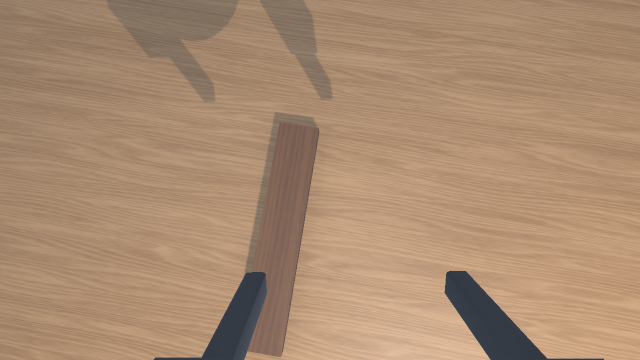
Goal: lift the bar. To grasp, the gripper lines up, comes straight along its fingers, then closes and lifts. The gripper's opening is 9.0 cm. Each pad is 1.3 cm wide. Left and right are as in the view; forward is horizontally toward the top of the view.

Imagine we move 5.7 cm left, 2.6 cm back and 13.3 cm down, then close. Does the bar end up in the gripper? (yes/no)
yes

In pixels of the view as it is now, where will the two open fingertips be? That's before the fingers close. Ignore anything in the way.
(237, 279) and (329, 278)
